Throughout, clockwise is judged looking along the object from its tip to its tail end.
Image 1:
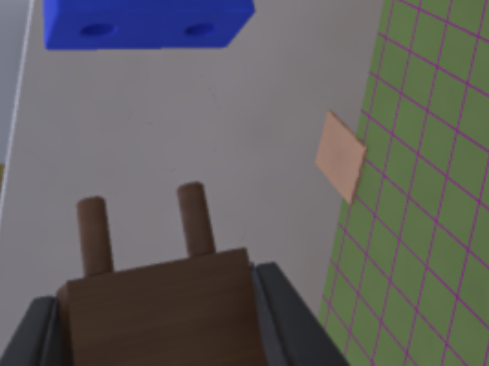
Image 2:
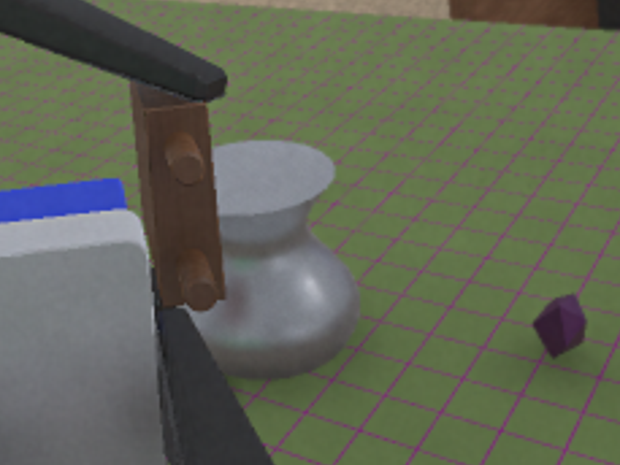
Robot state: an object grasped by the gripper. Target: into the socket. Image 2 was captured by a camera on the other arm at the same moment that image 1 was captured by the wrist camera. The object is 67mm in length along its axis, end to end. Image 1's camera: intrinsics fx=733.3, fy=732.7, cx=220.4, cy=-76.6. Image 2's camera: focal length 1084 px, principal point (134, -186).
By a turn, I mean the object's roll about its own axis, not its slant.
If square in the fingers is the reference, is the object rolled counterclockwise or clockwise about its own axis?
Counterclockwise
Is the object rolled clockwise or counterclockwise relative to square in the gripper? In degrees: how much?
17.4° counterclockwise
